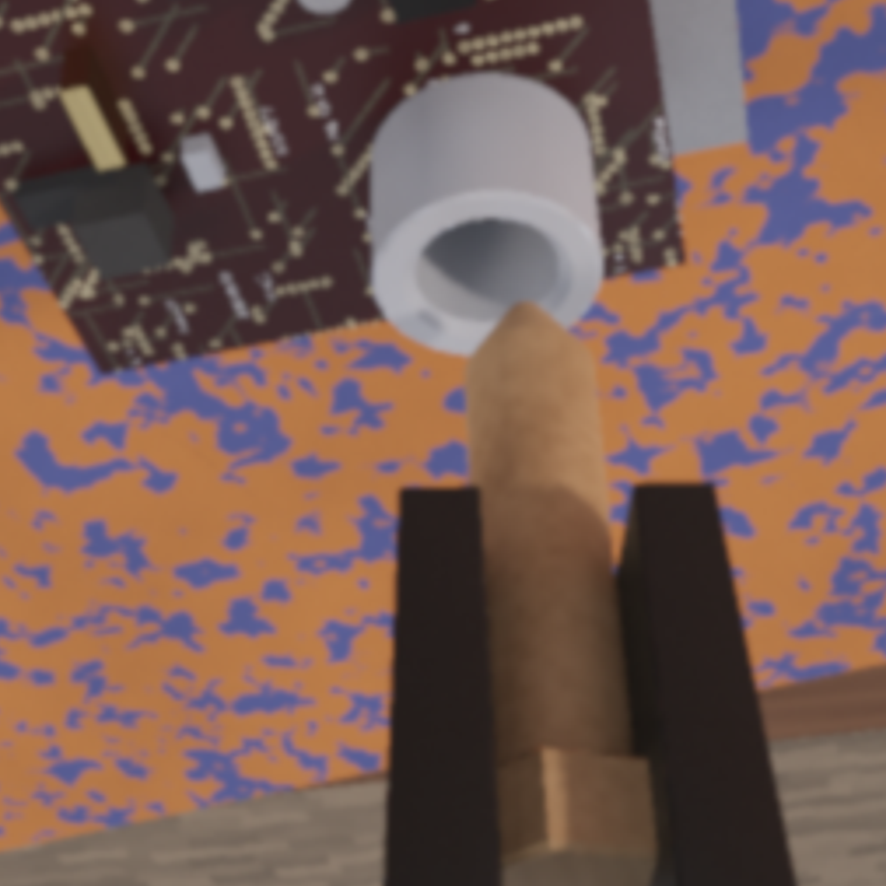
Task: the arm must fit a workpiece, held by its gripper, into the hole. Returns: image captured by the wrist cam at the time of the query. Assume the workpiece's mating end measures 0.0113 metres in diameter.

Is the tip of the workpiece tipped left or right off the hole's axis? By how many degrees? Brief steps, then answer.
Tip at (524, 313)
50 mm back along its center line: (563, 821)
If it were straight, that would be at (563, 821)
The difference has a component of 0.0 px left
At about 13.57 px/mm, that's 0.0 / 13.57 = 0.0 mm
Its tail end leans asin(0.0 / 50) = 0° that way
Answer: 0°
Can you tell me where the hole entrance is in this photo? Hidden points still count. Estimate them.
(487, 280)
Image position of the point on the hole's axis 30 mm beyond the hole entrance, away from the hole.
(504, 556)
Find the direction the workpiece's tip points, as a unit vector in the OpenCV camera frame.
[-0.01, -0.87, 0.50]
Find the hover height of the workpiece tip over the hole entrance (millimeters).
4.0 mm
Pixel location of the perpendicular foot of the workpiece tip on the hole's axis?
(489, 314)
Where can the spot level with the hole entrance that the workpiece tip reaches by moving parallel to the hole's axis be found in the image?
(522, 280)
